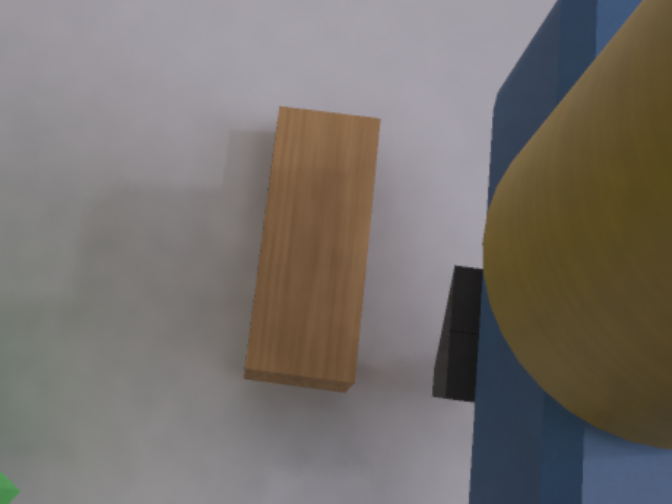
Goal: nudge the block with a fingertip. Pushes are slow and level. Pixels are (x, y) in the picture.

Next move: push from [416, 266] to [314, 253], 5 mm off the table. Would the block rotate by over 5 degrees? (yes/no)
no
